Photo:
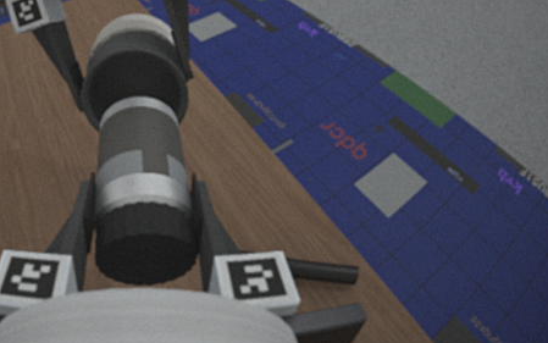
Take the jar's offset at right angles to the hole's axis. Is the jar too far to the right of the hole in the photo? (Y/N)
Y
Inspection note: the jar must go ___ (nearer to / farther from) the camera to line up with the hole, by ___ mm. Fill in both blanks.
Nearer to, 5.7 mm
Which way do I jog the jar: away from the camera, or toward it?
toward
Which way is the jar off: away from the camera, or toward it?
away
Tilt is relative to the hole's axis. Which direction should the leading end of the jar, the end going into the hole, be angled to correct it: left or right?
right
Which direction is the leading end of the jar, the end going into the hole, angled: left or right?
left
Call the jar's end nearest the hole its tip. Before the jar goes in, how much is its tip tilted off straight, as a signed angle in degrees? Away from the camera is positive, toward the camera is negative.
-9.4°
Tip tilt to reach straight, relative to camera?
9.4° away from the camera.
